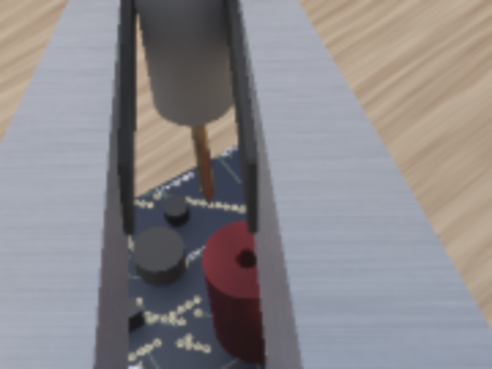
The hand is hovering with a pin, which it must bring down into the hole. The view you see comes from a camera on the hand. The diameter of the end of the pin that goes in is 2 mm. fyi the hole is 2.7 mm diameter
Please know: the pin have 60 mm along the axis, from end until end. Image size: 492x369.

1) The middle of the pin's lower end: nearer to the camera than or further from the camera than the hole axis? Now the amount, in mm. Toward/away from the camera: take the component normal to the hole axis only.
further, 8 mm
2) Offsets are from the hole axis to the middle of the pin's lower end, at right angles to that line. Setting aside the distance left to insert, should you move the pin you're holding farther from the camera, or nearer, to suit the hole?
Nearer
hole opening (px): (247, 258)
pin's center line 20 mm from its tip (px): (193, 93)
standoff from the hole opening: 1 mm
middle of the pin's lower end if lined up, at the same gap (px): (246, 250)
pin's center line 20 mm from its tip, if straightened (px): (191, 93)
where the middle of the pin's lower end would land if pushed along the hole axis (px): (211, 212)
